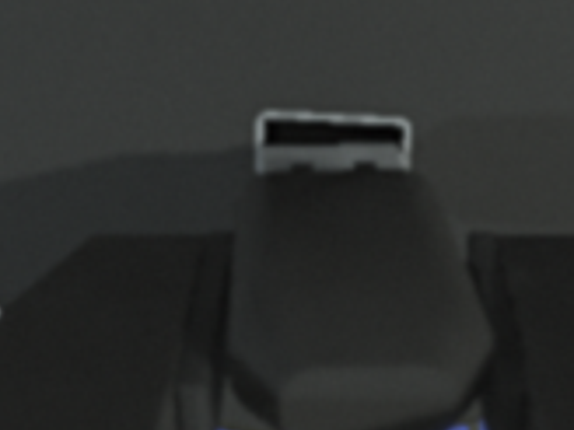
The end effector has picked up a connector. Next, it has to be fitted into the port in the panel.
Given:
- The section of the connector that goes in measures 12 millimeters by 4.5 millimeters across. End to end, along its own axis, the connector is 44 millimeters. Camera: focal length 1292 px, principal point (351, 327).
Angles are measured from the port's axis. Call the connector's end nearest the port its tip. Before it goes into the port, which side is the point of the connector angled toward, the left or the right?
It's angled toward the left.

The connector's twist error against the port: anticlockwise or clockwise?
The twist error is anticlockwise.

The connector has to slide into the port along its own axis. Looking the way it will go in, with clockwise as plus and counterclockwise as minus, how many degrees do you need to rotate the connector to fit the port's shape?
+4°

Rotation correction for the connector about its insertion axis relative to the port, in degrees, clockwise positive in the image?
+4

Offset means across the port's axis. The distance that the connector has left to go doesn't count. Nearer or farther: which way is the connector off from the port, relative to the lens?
Farther
